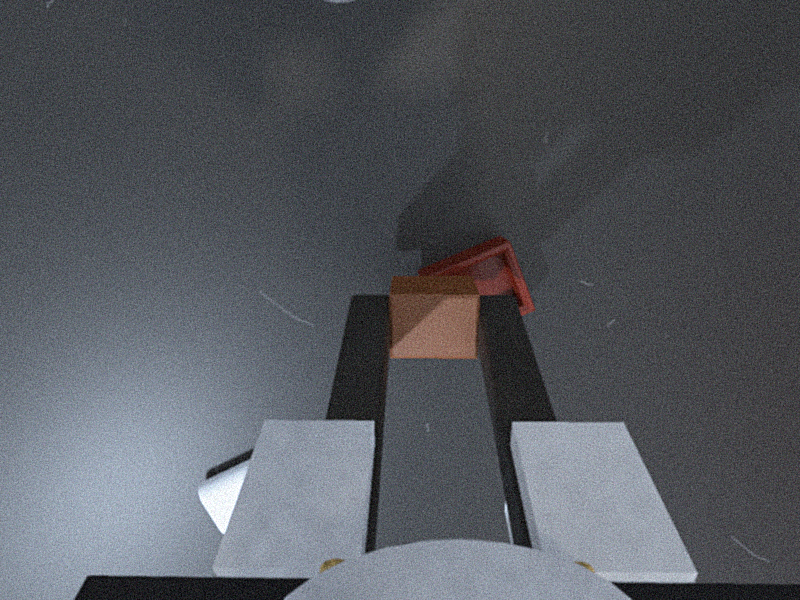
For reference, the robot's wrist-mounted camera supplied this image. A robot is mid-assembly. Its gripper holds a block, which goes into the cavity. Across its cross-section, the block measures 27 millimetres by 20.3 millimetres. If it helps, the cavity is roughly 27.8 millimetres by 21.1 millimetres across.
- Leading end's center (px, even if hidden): (431, 304)
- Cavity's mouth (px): (479, 294)
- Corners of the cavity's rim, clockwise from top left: (432, 283), (505, 252), (525, 306), (454, 336)
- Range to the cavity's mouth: 22.2 cm
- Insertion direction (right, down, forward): [-0.07, -0.24, 0.97]
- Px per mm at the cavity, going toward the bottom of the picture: 2.7
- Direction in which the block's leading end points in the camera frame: [0.02, -0.27, 0.96]
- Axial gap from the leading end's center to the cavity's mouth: 6.8 mm
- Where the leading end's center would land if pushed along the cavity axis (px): (429, 299)
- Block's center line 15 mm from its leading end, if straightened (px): (437, 315)
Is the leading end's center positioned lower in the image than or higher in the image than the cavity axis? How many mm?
1.3 mm lower
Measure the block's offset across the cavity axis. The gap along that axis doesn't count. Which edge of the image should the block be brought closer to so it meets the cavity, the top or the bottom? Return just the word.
top
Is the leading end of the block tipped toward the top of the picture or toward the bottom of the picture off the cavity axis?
Up
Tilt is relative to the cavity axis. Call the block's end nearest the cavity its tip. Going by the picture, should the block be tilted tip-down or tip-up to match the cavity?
tip-down
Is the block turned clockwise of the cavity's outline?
Yes.
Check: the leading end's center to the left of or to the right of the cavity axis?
Left
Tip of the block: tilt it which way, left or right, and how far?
5° to the left
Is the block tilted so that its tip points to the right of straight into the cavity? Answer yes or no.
yes
